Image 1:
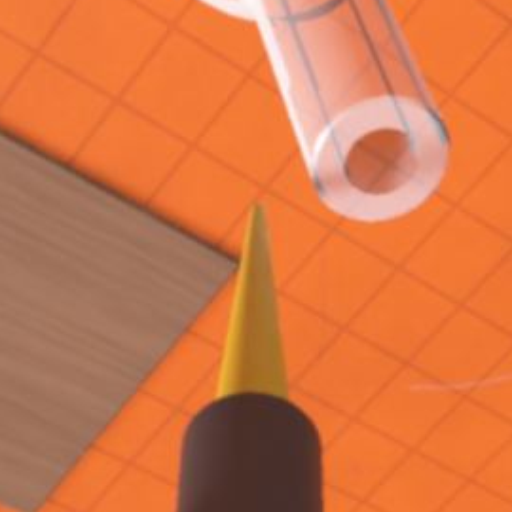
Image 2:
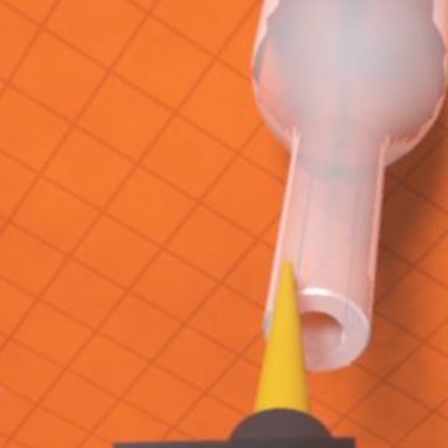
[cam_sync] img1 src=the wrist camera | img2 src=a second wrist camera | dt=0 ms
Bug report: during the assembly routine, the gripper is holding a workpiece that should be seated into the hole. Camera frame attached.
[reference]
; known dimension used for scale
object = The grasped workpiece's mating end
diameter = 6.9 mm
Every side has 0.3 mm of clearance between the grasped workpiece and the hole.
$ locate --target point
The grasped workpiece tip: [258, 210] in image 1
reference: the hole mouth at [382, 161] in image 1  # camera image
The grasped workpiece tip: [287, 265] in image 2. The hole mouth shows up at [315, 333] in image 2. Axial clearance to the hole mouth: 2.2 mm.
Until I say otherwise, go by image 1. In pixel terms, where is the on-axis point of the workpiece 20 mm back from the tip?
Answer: [255, 317]
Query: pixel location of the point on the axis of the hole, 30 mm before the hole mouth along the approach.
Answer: [457, 346]
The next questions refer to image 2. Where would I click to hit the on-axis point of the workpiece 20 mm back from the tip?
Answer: [284, 349]
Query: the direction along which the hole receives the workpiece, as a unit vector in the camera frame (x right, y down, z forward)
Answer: [0.11, -0.74, 0.67]
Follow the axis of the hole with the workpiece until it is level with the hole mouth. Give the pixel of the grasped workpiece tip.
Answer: [289, 254]
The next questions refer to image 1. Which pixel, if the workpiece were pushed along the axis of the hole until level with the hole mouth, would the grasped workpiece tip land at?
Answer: [254, 198]
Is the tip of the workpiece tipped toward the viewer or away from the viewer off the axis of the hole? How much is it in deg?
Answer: 8° away
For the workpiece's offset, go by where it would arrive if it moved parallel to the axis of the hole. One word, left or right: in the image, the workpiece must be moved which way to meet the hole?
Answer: right
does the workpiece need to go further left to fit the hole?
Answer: no
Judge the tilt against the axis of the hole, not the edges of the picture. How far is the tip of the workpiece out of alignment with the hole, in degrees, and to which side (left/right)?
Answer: 8 degrees, right
